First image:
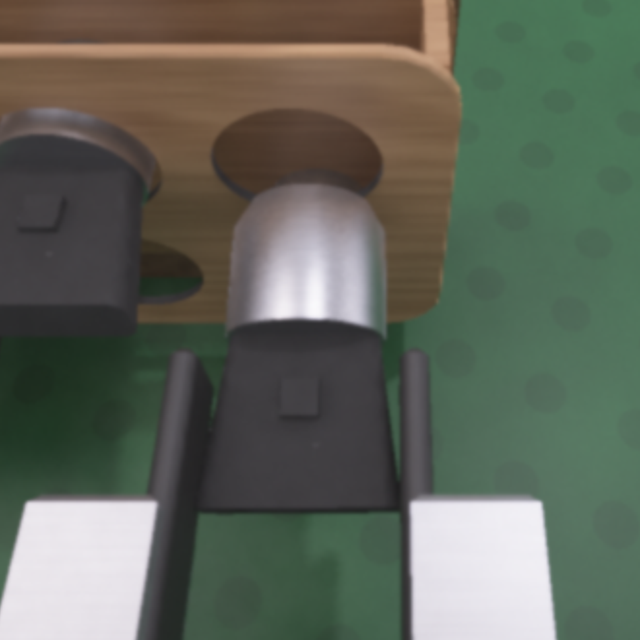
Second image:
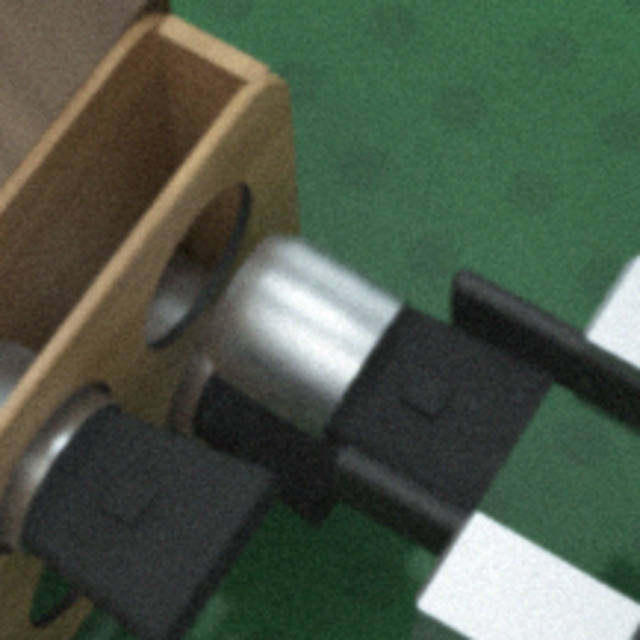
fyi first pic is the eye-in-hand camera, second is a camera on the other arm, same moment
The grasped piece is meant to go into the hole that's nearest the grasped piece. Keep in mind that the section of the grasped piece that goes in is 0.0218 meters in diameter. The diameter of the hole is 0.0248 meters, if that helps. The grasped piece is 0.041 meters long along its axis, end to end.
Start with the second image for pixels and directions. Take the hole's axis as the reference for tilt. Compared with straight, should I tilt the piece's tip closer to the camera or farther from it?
Farther from the camera.

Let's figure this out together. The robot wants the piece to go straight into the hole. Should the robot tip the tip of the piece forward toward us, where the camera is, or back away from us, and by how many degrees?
Back away from us, 8 degrees.

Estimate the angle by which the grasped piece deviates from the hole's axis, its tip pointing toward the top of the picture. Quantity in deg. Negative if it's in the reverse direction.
3

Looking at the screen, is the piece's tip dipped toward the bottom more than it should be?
No

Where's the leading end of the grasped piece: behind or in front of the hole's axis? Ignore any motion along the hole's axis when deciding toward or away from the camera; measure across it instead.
Behind

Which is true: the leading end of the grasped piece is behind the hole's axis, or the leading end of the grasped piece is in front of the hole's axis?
Behind
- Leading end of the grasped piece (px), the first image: (311, 211)
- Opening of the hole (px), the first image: (297, 165)
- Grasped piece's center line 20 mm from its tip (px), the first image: (306, 343)
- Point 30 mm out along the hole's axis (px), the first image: (282, 359)
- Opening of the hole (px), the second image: (199, 266)
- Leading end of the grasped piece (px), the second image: (237, 290)
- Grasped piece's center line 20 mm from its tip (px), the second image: (367, 371)
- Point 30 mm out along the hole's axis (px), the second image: (398, 379)
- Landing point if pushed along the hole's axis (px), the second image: (209, 274)
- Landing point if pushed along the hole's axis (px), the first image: (312, 186)

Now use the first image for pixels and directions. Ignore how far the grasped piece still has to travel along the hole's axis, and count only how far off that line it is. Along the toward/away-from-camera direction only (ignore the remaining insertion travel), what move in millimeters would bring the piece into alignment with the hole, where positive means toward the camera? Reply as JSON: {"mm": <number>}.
{"mm": 5.1}
